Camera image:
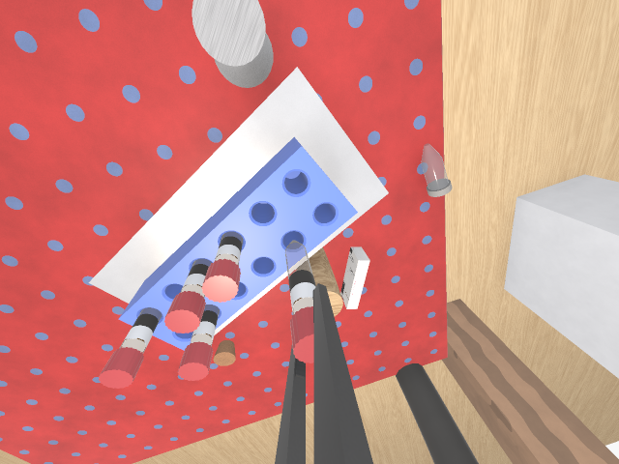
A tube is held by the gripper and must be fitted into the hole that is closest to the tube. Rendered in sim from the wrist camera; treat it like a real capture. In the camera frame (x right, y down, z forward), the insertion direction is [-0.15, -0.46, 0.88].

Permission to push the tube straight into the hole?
Yes. It's lined up and straight, so push it straight in.
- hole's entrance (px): [293, 241]
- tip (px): [293, 242]
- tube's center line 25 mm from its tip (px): [297, 261]
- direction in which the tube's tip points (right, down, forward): [-0.15, -0.46, 0.88]
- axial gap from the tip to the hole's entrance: 0.0002 m
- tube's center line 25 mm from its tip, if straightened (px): [297, 261]
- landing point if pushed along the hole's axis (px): [293, 242]
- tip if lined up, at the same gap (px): [293, 241]
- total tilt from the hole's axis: 0 degrees
